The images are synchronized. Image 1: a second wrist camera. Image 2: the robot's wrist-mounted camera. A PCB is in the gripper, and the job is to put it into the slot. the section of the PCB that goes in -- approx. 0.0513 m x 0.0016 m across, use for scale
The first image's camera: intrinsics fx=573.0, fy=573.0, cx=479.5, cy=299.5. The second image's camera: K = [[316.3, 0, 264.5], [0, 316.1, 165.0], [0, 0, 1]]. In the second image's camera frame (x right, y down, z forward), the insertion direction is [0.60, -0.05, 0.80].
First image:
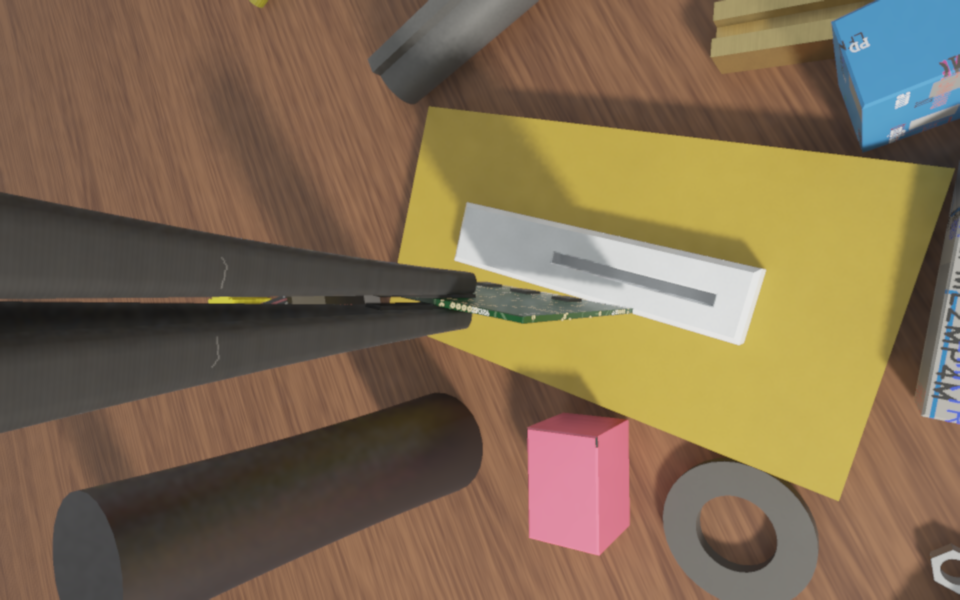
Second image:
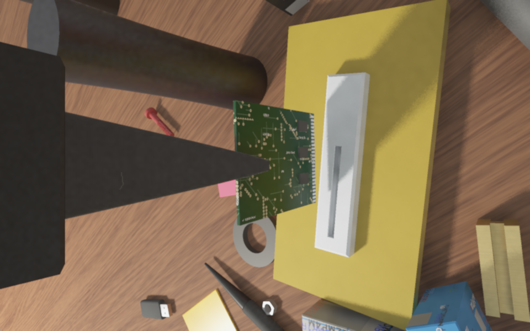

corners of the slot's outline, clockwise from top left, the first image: (553, 252), (716, 293), (712, 306), (551, 262)
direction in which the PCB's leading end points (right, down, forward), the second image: [0.60, -0.05, 0.80]
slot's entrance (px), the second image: (334, 192)
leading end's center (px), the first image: (556, 296)
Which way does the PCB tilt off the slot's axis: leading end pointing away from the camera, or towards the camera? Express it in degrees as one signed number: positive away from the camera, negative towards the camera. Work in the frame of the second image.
0.0
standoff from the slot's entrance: 5.9 mm
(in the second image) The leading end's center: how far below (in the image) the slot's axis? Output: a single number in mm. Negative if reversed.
-21.3
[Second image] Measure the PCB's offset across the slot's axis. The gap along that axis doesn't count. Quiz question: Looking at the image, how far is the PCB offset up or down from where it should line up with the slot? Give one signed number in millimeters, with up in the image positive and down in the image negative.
+21.3 mm
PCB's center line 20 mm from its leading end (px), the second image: (295, 159)
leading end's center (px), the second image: (313, 158)
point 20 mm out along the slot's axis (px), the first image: (602, 275)
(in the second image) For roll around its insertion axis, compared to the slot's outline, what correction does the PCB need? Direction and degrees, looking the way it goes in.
Clockwise 6.2°
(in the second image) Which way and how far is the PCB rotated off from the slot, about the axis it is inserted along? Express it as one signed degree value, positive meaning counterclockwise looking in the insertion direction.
+6.2°
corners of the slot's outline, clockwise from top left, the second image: (335, 146), (341, 146), (333, 237), (327, 236)
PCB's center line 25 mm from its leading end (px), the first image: (517, 297)
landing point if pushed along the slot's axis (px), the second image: (318, 158)
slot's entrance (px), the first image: (626, 277)
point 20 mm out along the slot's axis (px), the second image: (318, 196)
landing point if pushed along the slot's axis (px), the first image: (564, 296)
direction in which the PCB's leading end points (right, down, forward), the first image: [0.56, -0.01, 0.83]
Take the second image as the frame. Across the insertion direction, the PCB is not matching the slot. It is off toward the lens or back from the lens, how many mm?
Back from the lens, 6.0 mm.
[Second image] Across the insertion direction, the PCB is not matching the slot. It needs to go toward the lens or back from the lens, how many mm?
Toward the lens, 6.0 mm.
